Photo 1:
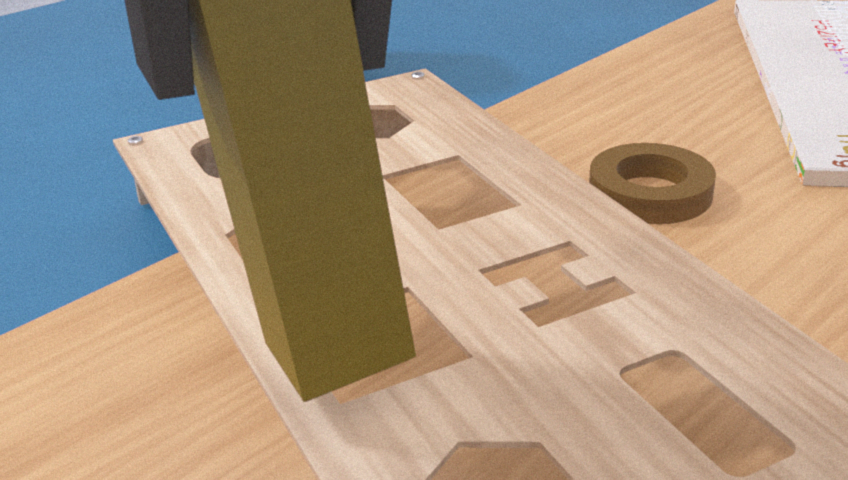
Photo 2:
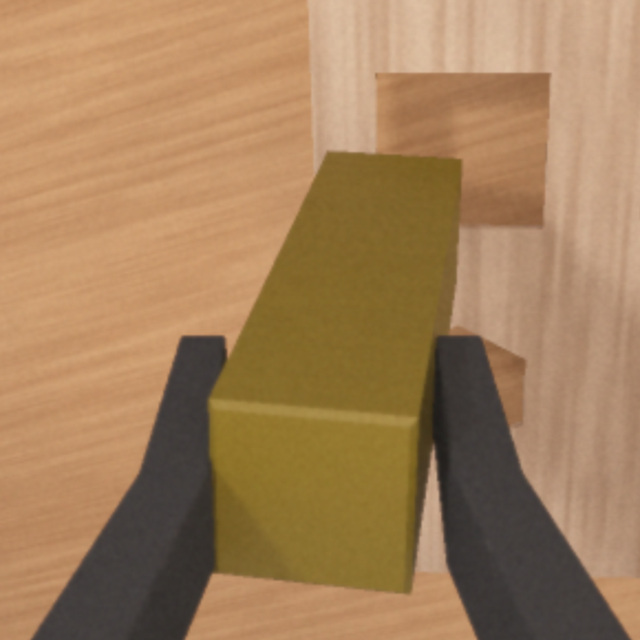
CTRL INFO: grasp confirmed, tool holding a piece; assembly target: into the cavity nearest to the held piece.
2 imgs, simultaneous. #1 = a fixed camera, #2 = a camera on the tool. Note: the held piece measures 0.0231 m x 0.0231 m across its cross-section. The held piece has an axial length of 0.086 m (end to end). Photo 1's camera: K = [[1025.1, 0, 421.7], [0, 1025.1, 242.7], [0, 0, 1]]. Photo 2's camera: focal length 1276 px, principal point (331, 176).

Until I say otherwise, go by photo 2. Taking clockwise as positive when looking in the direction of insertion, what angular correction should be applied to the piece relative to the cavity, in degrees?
-2°
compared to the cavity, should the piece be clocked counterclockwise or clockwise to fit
counterclockwise
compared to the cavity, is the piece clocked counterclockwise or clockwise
clockwise
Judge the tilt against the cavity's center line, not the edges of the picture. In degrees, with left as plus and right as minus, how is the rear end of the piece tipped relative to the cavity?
+5°
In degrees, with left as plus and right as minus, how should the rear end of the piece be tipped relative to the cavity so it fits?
-5°
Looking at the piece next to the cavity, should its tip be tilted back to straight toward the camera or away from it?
Its tip should be tilted back toward the camera.
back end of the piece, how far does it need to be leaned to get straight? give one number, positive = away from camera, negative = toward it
+5°
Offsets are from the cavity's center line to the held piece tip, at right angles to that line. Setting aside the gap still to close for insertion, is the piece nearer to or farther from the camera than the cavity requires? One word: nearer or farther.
farther
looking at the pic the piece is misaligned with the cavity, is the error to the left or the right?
to the left
